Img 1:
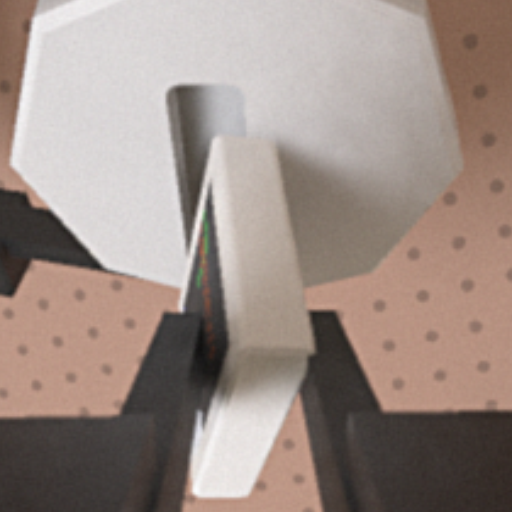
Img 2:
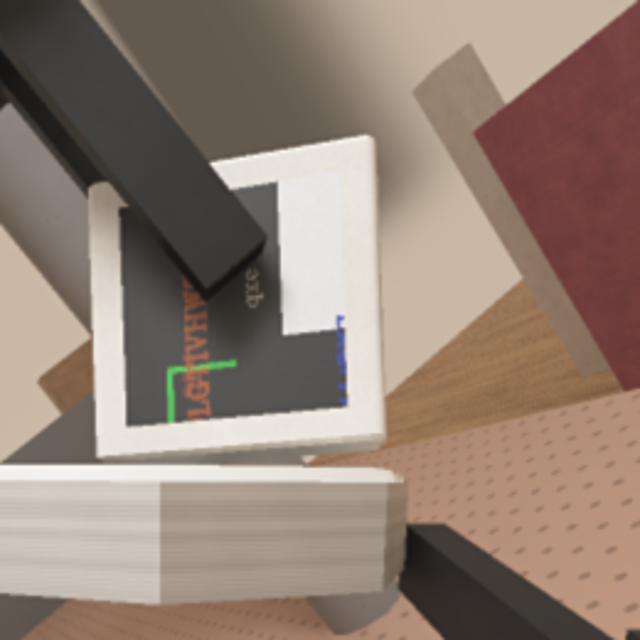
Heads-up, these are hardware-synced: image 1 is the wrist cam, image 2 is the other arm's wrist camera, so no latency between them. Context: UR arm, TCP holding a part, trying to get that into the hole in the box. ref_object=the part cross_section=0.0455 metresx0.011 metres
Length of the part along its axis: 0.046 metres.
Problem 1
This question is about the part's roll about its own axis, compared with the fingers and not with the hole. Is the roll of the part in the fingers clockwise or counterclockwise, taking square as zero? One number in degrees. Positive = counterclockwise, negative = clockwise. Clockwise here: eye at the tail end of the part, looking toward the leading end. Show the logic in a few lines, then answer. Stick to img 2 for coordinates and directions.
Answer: Across its leading end, its midline runs from [109, 466] to [380, 445]
Square in the fingers, that would run from [103, 461] to [375, 450]
So it's rolled about 12° clockwise
Answer: -12
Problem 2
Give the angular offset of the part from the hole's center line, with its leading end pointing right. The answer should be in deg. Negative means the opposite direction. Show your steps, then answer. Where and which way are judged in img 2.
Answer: Leading end at [238, 456]
30 mm back along its center line: [232, 271]
If it were straight, that would be at [243, 261]
The difference has a component of 10.0 px left
At about 6.31 px/mm, that's 10.0 / 6.31 = 1.6 mm
Its tail end leans asin(1.6 / 30) = 3° that way, so its leading end points right
Answer: 3
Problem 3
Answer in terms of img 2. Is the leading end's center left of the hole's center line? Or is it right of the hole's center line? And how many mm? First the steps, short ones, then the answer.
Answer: Leading end at [238, 456], hole at [191, 470]
Gap along the axis ≈ 2.3 mm
Pushed straight in, it lands at [238, 470]
Its miss has a component of 47.3 px right
Scale that way ≈ 6.21 px/mm
Offset = 47.3 / 6.21 = 7.6 mm
Answer: right, 7.6 mm
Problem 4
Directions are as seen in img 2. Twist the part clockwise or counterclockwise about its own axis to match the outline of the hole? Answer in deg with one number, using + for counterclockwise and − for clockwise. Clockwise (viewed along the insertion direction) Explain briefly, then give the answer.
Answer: Across its leading end, its midline runs from [109, 466] to [380, 445]
Matched to the hole, that would run from [103, 461] to [375, 451]
So it's rolled about 13° clockwise
Answer: 13
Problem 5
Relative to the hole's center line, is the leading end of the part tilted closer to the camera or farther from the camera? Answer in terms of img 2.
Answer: closer
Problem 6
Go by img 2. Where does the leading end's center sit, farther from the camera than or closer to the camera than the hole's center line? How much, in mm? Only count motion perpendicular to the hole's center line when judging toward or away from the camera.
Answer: farther, 1.9 mm
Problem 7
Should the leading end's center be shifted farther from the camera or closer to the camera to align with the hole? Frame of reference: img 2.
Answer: closer
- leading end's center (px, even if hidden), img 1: [221, 230]
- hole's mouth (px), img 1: [213, 192]
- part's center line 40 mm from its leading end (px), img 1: [243, 406]
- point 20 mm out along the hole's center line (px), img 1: [205, 277]
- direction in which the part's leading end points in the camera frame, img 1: [-0.10, -0.82, 0.57]
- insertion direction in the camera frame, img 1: [0.04, -0.85, 0.53]
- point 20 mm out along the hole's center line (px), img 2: [193, 341]
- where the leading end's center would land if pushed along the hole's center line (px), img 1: [222, 221]
